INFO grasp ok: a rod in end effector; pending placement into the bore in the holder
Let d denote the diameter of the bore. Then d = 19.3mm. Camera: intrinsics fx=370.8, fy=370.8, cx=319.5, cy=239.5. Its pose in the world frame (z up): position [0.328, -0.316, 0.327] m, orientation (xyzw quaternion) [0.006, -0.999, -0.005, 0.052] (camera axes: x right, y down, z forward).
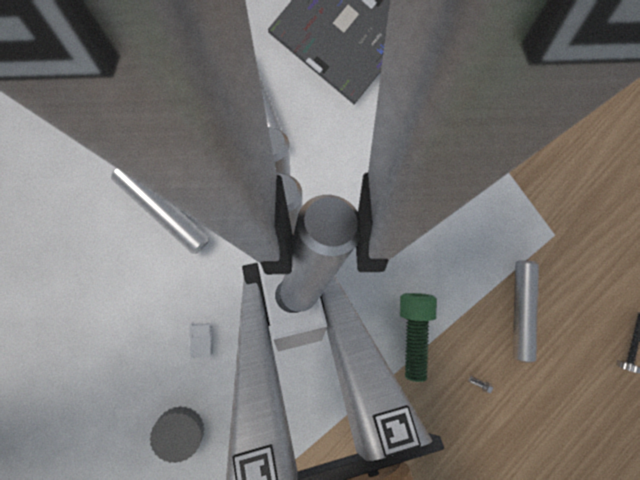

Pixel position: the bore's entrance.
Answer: (293, 294)
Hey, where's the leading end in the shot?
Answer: (299, 293)
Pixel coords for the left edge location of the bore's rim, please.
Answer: (274, 295)
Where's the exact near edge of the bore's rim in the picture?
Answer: (293, 313)
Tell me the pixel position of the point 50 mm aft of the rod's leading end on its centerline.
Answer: (312, 264)
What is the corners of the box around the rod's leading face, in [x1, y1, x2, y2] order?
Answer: [284, 279, 313, 308]
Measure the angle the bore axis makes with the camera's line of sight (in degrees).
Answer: 16 degrees
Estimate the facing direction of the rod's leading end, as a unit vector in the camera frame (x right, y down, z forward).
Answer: [-0.15, 0.36, 0.92]
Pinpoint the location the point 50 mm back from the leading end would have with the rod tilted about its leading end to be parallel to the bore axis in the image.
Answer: (299, 257)
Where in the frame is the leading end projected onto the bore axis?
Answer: (293, 291)
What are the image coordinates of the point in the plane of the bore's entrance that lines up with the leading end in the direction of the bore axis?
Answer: (299, 296)
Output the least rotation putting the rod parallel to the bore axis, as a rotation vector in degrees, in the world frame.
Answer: [3, 5, 2]
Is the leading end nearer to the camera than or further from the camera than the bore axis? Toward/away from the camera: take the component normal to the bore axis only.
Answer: Nearer
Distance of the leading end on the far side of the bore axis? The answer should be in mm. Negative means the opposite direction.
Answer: -1
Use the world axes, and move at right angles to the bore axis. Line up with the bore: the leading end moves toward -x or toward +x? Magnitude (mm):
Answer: +x, 3 mm
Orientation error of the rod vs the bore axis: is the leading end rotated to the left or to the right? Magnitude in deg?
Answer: Left, 5 degrees
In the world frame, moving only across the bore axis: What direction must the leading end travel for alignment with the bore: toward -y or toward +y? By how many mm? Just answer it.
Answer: -y, 1 mm
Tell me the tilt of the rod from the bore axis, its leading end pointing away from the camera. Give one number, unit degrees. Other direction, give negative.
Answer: 3
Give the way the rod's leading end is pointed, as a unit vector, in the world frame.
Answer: [0.05, 0.36, -0.93]
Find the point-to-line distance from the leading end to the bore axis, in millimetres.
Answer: 3 mm
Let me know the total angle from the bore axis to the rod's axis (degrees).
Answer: 6 degrees
